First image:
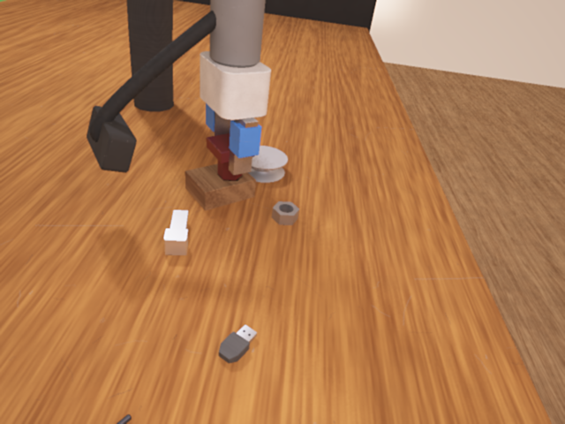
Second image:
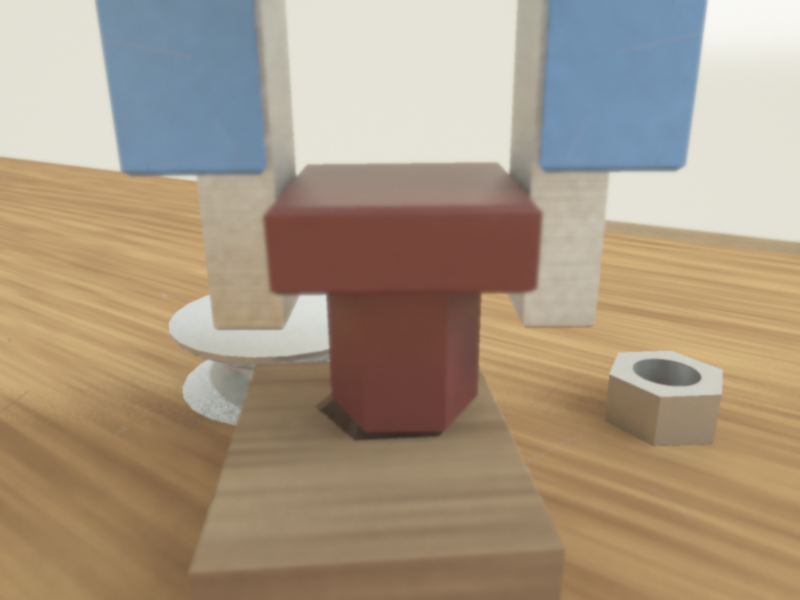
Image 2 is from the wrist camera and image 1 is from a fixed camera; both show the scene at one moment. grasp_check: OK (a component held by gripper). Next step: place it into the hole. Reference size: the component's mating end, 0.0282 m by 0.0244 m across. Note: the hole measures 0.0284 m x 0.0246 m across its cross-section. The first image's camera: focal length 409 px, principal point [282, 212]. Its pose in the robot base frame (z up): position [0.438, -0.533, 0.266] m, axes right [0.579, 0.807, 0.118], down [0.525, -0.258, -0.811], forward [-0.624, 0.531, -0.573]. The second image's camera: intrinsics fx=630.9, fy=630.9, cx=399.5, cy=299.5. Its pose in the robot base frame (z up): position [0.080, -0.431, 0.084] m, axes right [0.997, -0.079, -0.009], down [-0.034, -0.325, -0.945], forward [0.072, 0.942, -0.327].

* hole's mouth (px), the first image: [230, 174]
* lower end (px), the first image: [230, 175]
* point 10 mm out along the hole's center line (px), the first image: [230, 167]
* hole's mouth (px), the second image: [392, 403]
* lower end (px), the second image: [404, 399]
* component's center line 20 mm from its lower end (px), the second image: [403, 303]
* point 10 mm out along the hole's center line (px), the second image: [391, 356]
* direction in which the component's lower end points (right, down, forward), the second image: [0.01, 0.93, 0.36]
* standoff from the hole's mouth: 2 mm
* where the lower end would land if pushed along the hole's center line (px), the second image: [404, 407]
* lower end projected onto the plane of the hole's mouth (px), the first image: [230, 176]

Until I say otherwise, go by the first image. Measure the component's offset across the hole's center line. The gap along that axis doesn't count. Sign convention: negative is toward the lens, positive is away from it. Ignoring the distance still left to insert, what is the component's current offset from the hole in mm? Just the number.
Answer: -3

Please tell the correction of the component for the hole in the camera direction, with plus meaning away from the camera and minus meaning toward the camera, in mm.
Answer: +3 mm

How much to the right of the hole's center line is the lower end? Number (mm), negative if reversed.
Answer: 0

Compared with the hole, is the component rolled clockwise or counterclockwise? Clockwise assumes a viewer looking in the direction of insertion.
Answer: clockwise

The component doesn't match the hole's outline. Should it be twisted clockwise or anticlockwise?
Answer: anticlockwise

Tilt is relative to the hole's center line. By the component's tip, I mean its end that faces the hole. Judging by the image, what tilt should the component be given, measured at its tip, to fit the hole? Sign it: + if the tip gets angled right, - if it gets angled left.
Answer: -2°

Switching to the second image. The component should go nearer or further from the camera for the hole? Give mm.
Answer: Further, 2 mm.

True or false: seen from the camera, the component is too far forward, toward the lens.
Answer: True
